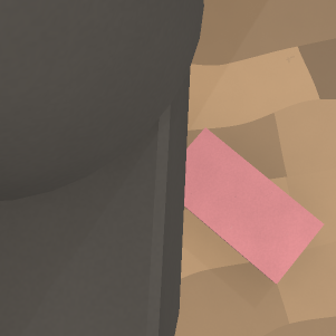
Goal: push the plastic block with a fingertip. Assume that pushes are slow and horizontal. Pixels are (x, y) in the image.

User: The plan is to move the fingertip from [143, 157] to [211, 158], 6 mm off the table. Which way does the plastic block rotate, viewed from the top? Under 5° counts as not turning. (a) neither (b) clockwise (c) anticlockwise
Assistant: b

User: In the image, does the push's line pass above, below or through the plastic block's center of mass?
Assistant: Above it

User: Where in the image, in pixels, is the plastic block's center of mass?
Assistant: [239, 206]

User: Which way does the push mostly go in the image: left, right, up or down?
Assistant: right
